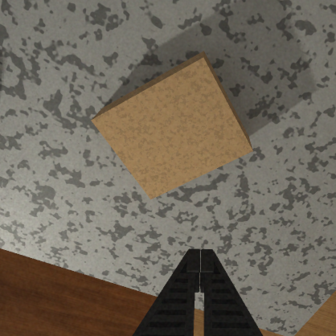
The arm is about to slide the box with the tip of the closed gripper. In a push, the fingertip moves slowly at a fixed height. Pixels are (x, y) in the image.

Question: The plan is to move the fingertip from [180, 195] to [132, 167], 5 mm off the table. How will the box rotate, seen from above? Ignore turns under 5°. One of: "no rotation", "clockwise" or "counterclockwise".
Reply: clockwise
